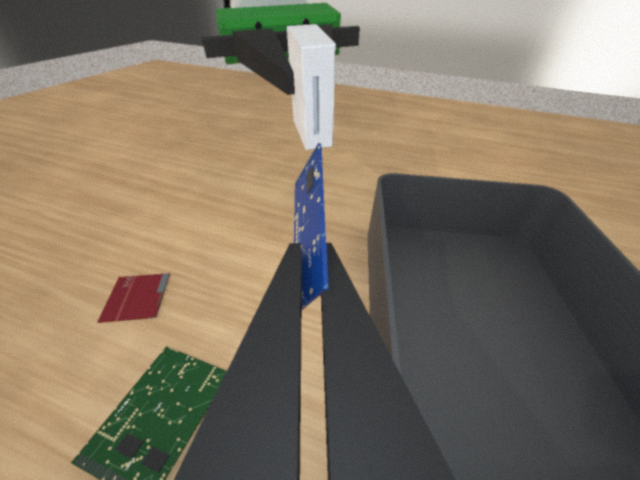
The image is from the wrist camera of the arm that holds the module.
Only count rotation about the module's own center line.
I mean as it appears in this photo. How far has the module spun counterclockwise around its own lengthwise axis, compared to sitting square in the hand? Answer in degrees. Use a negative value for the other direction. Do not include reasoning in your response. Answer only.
-24
